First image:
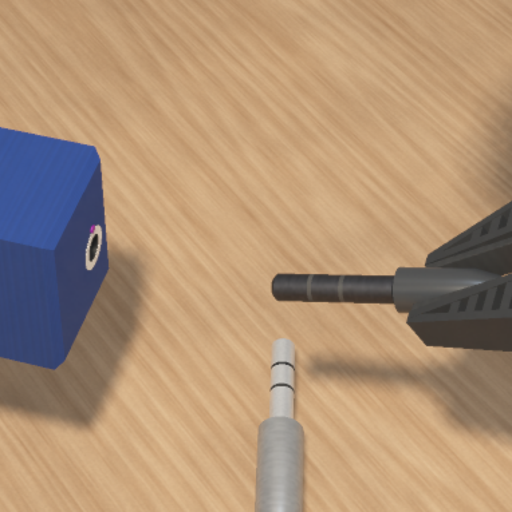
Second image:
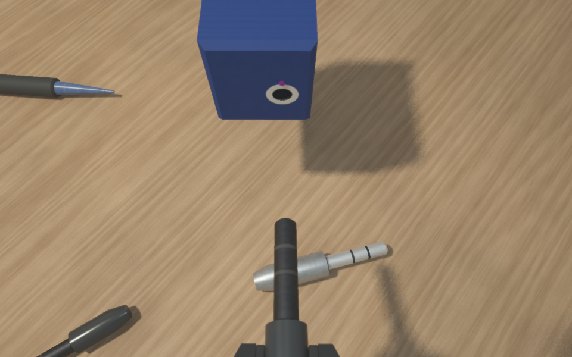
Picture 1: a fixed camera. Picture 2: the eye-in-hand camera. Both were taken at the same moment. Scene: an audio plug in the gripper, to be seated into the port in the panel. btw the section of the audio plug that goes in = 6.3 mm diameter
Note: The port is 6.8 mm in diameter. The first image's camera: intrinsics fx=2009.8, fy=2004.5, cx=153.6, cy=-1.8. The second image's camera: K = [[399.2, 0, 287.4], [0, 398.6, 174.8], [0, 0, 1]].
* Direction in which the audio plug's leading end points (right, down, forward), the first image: [-0.91, 0.04, 0.41]
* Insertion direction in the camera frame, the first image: [-0.95, -0.17, 0.27]
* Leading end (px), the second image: (285, 221)
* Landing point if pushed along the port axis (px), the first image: (95, 248)
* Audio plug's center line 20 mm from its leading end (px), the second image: (286, 287)
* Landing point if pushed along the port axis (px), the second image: (285, 96)
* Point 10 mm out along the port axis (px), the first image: (133, 256)

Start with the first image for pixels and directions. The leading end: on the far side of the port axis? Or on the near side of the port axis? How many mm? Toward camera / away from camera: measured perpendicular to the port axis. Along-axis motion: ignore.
1.7 mm to the far side

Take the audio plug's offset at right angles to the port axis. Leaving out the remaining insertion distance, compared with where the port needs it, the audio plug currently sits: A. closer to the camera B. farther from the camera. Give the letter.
B
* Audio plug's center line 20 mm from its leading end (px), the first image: (357, 289)
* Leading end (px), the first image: (274, 287)

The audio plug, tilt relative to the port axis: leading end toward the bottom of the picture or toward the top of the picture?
Down

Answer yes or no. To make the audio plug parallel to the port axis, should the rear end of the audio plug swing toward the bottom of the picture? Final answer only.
Yes

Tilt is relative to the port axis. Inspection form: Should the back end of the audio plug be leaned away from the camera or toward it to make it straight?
The back end should be leaned 11° away from the camera.

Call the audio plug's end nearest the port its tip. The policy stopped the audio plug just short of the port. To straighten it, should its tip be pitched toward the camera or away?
Its tip should be pitched toward the camera.
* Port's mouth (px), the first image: (93, 247)
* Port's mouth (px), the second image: (282, 94)

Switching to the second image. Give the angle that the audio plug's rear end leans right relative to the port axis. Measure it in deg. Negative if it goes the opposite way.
0
